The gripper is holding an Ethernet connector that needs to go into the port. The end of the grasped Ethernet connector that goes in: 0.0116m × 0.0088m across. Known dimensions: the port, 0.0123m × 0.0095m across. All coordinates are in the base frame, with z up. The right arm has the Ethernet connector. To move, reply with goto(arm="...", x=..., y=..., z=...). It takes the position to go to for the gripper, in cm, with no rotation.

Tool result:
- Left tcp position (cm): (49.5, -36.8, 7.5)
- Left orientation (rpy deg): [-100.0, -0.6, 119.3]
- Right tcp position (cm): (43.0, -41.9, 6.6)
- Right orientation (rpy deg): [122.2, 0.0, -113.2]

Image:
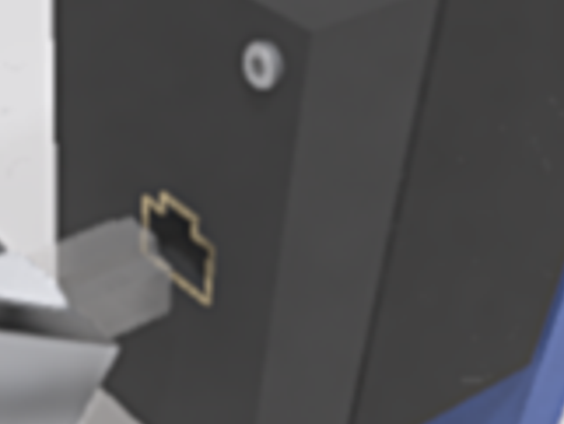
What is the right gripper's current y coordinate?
-41.9 cm
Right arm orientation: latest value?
[122.2, 0.0, -113.2]
